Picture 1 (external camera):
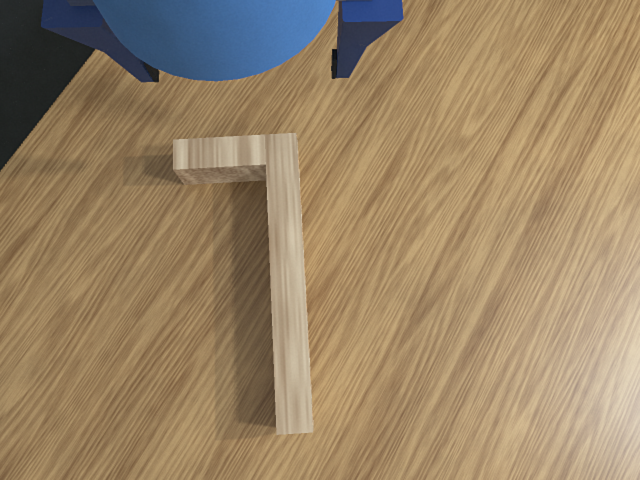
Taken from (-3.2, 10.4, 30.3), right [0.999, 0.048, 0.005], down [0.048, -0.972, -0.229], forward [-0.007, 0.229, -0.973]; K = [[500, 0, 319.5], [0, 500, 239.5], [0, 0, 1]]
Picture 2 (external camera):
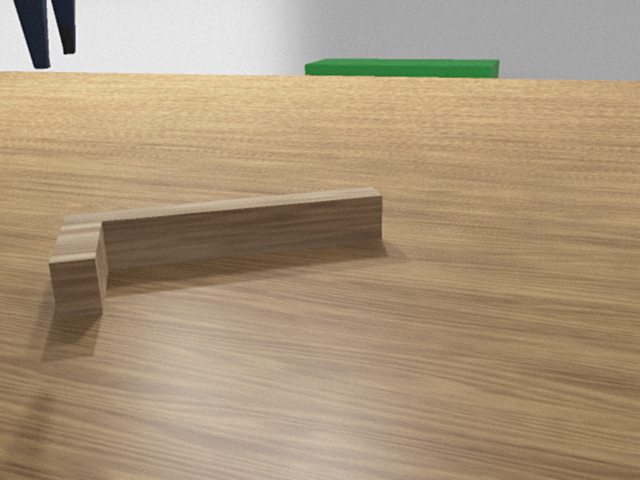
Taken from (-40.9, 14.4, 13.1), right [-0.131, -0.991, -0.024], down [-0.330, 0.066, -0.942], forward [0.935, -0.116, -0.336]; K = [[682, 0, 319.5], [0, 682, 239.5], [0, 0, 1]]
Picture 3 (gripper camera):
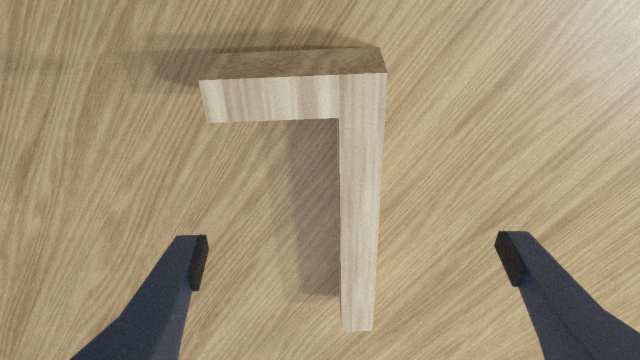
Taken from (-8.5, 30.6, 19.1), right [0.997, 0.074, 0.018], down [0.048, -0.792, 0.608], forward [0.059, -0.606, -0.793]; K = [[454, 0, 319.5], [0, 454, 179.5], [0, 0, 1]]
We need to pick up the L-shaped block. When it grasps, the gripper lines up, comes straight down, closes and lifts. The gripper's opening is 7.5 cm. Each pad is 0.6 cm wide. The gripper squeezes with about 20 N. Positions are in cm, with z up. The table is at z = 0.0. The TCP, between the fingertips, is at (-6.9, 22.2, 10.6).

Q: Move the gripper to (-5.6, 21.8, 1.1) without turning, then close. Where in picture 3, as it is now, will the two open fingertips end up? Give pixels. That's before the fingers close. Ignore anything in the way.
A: (278, 93) and (450, 91)

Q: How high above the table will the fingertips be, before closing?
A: 1.1 cm

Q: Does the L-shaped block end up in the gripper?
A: No.
